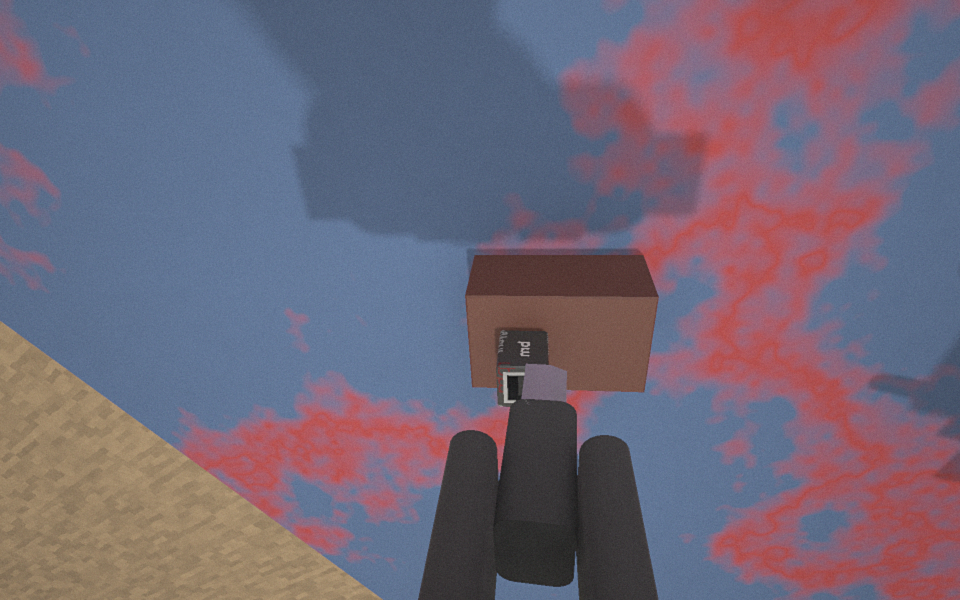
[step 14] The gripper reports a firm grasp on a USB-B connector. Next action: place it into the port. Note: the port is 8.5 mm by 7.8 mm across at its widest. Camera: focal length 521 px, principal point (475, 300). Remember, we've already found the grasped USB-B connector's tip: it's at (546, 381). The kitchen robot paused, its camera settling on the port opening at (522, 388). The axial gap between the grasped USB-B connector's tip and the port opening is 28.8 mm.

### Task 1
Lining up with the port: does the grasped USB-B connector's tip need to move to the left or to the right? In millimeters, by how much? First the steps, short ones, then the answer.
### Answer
Tip at (546, 381), port at (522, 388)
Gap along the axis ≈ 28.8 mm
Pushed straight in, it lands at (545, 298)
Its miss has a component of 20.6 px to the right
Scale that way ≈ 4.13 px/mm
Offset = 20.6 / 4.13 = 5.0 mm
So: Left, 5.0 mm

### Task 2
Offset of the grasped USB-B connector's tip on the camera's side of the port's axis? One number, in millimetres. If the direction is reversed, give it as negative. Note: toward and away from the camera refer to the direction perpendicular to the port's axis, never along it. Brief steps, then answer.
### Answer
Tip at (546, 381), port at (522, 388)
Gap along the axis ≈ 28.8 mm
Pushed straight in, it lands at (545, 298)
Its miss has a component of 90.2 px nearer to the camera
Scale that way ≈ 3.3 px/mm
Offset = 90.2 / 3.3 = 27.3 mm
So: 27.3

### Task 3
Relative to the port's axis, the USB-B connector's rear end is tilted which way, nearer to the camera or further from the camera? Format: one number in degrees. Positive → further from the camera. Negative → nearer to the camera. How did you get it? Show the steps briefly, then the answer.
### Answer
If it were straight, the USB-B connector would be seen about 41° from end-on
It's seen about 41° from end-on
Its rear end leans 41 - 41 = 0°
So: 0
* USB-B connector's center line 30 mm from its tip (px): (536, 527)
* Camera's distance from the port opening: 13.7 cm
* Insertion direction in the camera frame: [0.11, -0.53, 0.84]
